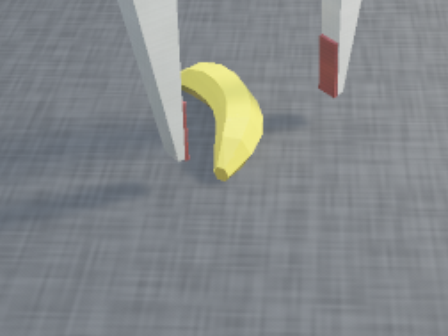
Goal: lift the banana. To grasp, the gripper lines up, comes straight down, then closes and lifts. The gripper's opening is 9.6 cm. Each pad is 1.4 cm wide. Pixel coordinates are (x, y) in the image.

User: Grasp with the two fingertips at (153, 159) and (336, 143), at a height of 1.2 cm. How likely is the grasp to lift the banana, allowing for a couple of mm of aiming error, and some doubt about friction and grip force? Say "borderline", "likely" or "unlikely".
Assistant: borderline
